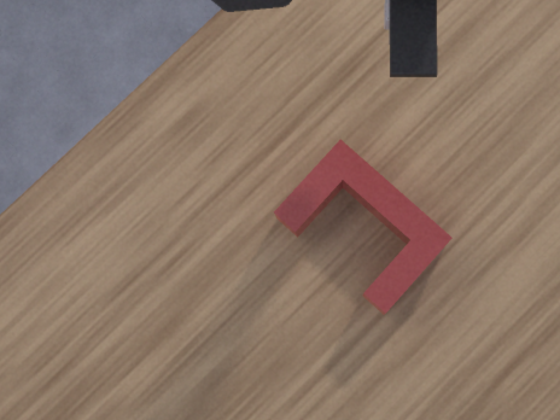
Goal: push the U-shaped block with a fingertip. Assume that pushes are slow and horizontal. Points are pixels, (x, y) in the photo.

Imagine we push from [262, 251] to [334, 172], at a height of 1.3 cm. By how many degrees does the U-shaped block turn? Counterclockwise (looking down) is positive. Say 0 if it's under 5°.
-40
